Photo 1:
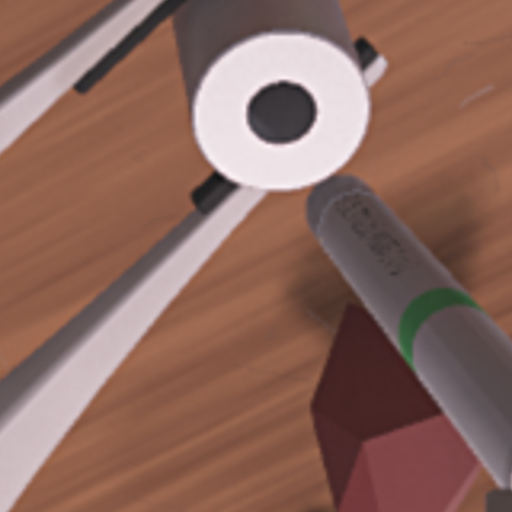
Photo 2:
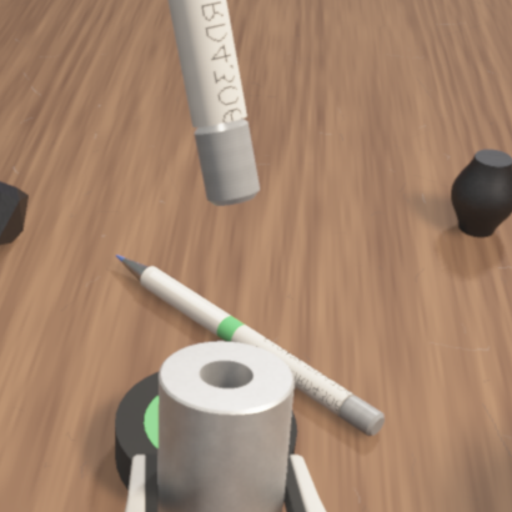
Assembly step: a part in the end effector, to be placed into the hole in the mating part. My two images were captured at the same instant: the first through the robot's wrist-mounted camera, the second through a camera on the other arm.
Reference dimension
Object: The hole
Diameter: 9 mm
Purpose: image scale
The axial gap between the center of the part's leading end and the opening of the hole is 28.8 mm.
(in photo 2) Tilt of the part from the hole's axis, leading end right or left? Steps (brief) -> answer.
Leading end at [234, 200]
20 mm back along its center line: [209, 68]
If it were straight, that would be at [241, 69]
The difference has a component of 31.8 px left
At about 6.9 px/mm, that's 31.8 / 6.9 = 4.6 mm
Its rear end leans asin(4.6 / 20) = 13° that way, so its leading end points right
Final answer: Right

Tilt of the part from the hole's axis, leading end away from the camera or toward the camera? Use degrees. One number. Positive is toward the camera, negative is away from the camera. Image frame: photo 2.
11

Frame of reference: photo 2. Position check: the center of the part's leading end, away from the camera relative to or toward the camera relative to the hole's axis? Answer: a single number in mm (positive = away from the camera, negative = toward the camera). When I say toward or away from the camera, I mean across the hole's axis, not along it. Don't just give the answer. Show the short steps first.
Photo 2: leading end at [234, 200], hole at [226, 374]
Photo 1: leading end at [339, 207], hole at [281, 113]
Let g be the gap along the axis, d the offset away from photo 2's camera, and s the offset to the right in photo 2
s ≈ -0.1 mm
In photo 2 it looks 26.6 mm out along the axis: 0.85 g + 0.52 d = 26.6
In photo 1 it looks 3.5 mm across the axis (right is positive): 0.93 d + 0.36 s = 3.5
Solving: g = 29.0 mm, d = 3.8 mm
Final answer: 3.8
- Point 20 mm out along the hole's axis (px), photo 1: [302, 190]
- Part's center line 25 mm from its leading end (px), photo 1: [378, 255]
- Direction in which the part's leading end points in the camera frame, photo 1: [-0.19, -0.15, 0.97]
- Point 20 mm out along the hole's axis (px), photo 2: [231, 263]
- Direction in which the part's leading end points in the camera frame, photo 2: [0.21, 0.94, 0.28]
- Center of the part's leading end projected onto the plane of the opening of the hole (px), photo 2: [226, 362]
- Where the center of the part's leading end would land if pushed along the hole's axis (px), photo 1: [306, 95]
